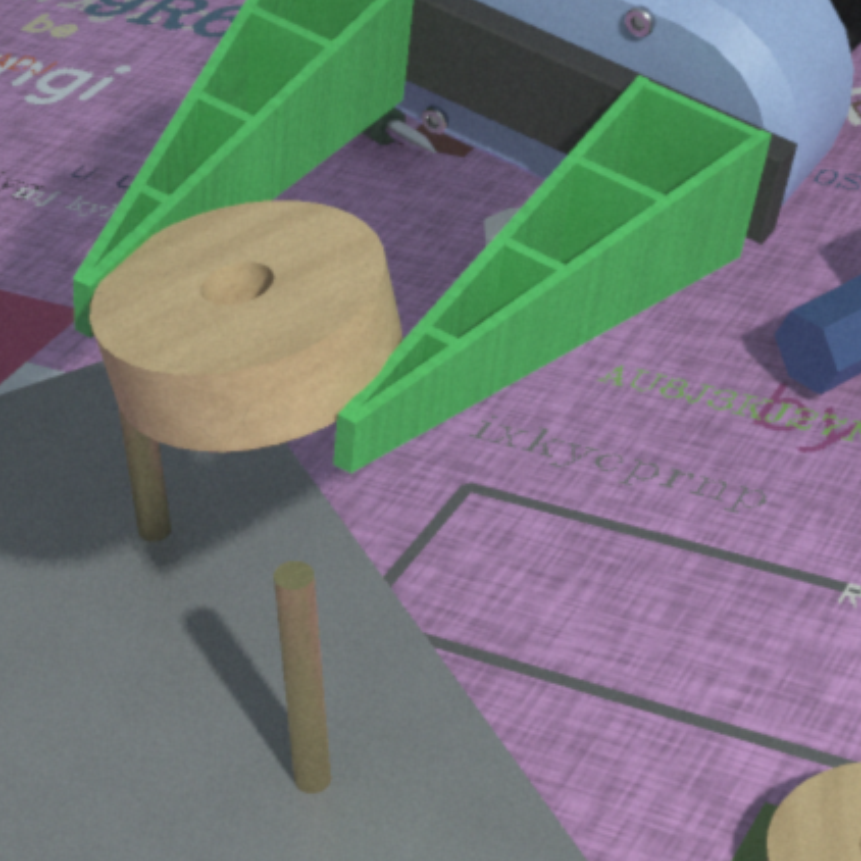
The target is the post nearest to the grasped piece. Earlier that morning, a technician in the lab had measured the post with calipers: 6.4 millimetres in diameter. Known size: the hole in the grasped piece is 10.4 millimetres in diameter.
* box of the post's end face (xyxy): [273, 560, 314, 589]
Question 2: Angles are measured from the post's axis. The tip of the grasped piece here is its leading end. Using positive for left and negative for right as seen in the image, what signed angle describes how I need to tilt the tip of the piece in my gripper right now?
8°
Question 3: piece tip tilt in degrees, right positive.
8
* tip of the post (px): (293, 575)
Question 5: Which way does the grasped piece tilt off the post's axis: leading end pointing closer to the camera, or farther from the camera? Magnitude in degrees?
5 degrees closer
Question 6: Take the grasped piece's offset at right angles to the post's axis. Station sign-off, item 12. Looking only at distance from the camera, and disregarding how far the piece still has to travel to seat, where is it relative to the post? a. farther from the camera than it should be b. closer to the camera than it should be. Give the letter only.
b
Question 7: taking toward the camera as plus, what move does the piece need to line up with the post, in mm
-2 mm
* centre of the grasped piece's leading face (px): (259, 360)
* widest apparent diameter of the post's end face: 41 px
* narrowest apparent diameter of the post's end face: 29 px
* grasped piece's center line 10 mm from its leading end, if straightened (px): (253, 305)
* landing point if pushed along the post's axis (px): (281, 586)
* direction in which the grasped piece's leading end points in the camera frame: [0.14, 0.75, 0.65]
